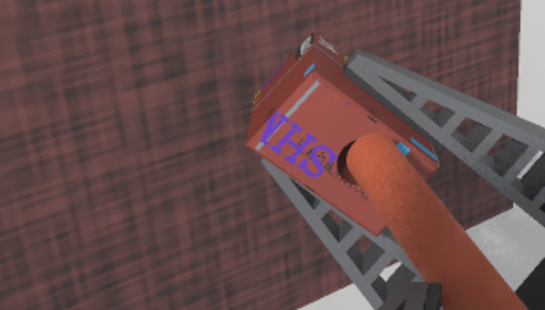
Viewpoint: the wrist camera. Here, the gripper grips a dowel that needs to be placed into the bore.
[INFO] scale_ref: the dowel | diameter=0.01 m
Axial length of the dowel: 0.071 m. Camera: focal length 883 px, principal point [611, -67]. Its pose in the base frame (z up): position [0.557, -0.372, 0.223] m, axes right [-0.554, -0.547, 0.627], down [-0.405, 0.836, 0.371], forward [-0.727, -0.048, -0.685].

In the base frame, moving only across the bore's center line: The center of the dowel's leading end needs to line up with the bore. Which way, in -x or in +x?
-x
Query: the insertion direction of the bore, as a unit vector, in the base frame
[-0.44, 0.00, -0.90]
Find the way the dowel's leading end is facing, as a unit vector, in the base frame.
[-0.16, 0.05, -0.99]
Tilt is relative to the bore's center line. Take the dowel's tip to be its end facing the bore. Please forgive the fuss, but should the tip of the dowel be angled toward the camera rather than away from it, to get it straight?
No
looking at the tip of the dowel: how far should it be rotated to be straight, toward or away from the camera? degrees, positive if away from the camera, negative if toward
+9°
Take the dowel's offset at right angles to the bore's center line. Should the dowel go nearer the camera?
No
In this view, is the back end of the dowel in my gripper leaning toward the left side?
No
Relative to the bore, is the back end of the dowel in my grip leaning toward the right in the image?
Yes
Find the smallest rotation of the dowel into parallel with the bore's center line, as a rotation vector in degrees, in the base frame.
[-2, 17, 1]
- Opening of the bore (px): [362, 162]
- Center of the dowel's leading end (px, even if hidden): [368, 152]
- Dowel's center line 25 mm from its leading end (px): [415, 214]
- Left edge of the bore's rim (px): [336, 167]
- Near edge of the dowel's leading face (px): [367, 136]
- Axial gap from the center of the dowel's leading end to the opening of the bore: 11.9 mm
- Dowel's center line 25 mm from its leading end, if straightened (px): [376, 206]
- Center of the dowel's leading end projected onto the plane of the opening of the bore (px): [365, 131]
